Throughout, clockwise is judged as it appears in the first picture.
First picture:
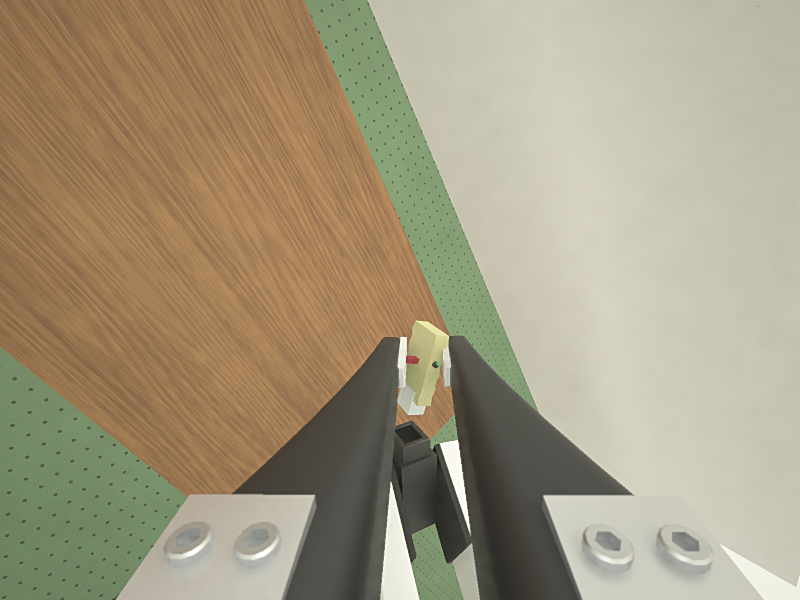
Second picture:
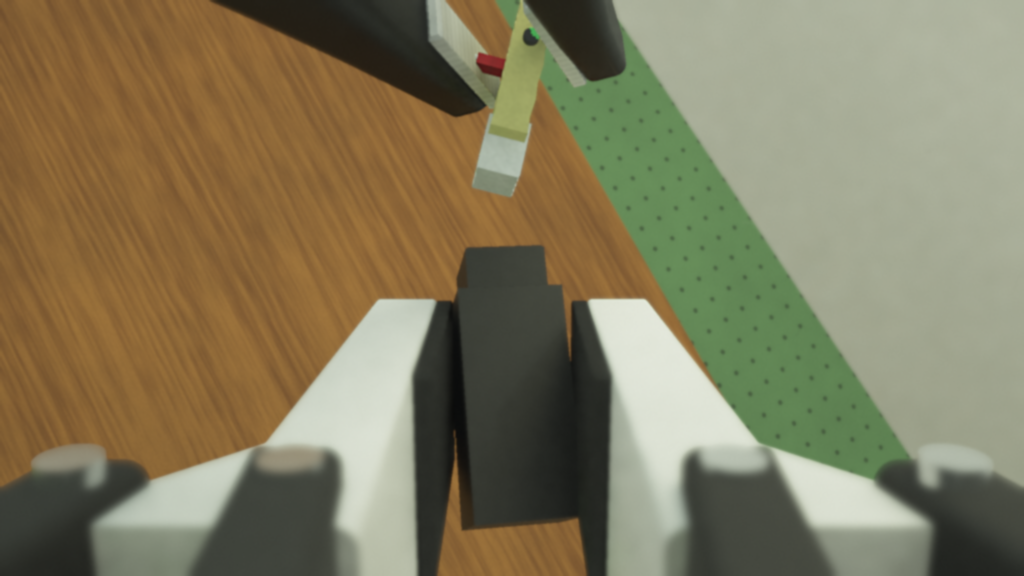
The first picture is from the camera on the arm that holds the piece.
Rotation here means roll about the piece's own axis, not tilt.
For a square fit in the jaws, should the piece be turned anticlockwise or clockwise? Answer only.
clockwise
